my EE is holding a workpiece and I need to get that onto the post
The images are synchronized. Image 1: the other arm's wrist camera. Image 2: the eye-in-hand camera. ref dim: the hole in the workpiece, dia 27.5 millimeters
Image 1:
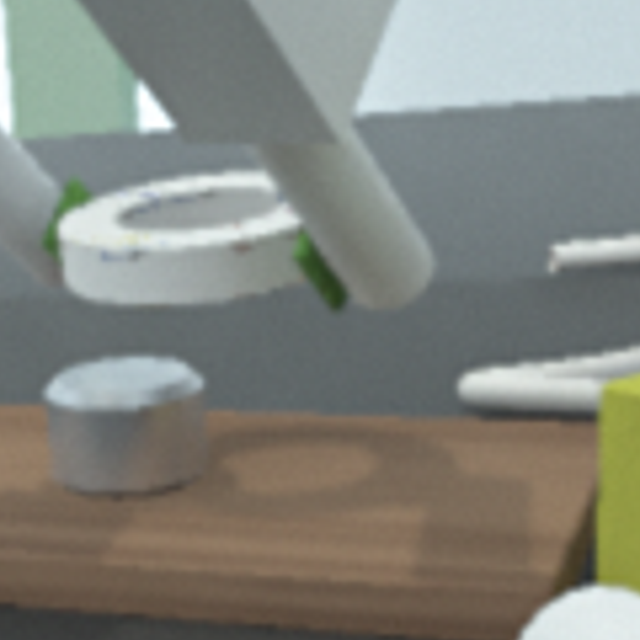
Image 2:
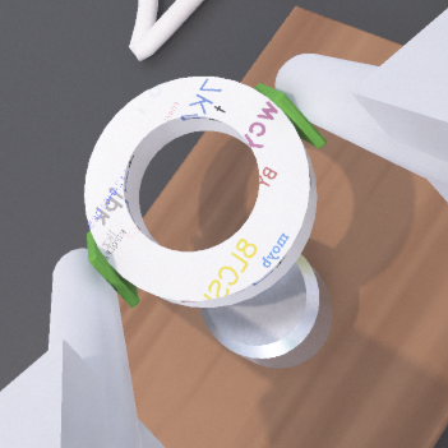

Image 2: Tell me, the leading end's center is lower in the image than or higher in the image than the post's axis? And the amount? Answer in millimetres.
Higher, 17 mm
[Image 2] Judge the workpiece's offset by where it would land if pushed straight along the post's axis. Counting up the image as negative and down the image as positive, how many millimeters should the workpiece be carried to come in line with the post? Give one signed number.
+17 mm
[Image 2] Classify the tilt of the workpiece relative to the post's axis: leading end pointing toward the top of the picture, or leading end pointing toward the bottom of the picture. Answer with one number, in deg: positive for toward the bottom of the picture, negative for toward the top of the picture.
-4.5
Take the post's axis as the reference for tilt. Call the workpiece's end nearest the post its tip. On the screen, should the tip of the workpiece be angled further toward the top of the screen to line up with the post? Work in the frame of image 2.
No
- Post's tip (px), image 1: (123, 374)
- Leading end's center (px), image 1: (205, 263)
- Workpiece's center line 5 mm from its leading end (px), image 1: (202, 232)
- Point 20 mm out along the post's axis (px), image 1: (114, 249)
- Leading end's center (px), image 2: (201, 193)
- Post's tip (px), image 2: (253, 291)
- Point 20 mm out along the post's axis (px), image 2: (222, 266)
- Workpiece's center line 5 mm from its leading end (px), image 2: (194, 186)
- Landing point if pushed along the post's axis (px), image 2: (224, 215)
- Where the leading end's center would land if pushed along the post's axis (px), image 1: (210, 353)
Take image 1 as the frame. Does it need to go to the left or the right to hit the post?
left
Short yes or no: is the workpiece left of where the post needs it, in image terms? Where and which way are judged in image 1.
No
